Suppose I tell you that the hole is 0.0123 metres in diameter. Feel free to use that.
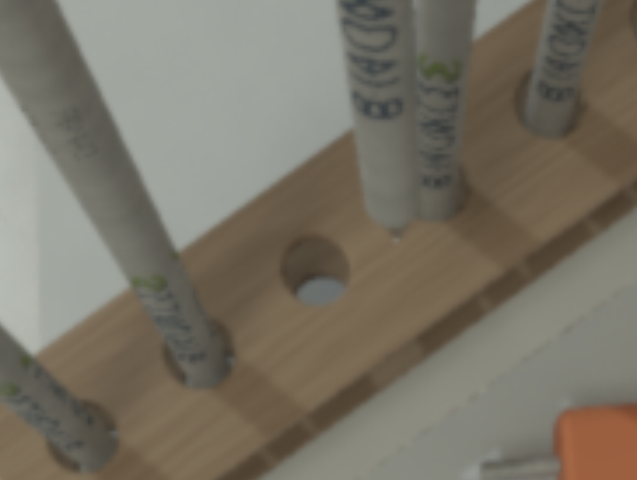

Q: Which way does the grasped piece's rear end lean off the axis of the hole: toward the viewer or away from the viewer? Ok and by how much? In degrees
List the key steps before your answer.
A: Bottom at (397,239)
30 mm back along its center line: (384,107)
If it were straight, that would be at (396,117)
The difference has a component of 11.2 px away from the viewer
At about 8.09 px/mm, that's 11.2 / 8.09 = 1.4 mm
Its rear end leans asin(1.4 / 30) = 3° that way, so its bottom points toward the viewer
=> Away, 3°
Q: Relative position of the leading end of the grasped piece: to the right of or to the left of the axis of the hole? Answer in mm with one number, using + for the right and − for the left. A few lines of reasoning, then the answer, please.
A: Bottom at (397,239), hole at (317,269)
Gap along the axis ≈ 23.1 mm
Pushed straight in, it lands at (397,304)
Its miss has a component of 76.7 px to the right
Scale that way ≈ 5.45 px/mm
Offset = 76.7 / 5.45 = 14.1 mm
=> +14.1
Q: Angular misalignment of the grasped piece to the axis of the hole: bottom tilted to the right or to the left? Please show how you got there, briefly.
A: Bottom at (397,239)
30 mm back along its center line: (384,107)
If it were straight, that would be at (396,117)
The difference has a component of 10.9 px to the left
At about 7.89 px/mm, that's 10.9 / 7.89 = 1.4 mm
Its rear end leans asin(1.4 / 30) = 3° that way, so its bottom points to the right
=> Right
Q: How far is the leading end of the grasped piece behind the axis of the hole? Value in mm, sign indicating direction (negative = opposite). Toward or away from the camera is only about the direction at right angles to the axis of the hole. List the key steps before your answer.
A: Bottom at (397,239), hole at (317,269)
Gap along the axis ≈ 23.1 mm
Pushed straight in, it lands at (397,304)
Its miss has a component of 41.5 px toward the viewer
Scale that way ≈ 5.55 px/mm
Offset = 41.5 / 5.55 = 7.5 mm
=> -7.5
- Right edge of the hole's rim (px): (350,266)
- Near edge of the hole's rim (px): (320,303)
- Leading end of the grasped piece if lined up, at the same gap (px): (304,198)
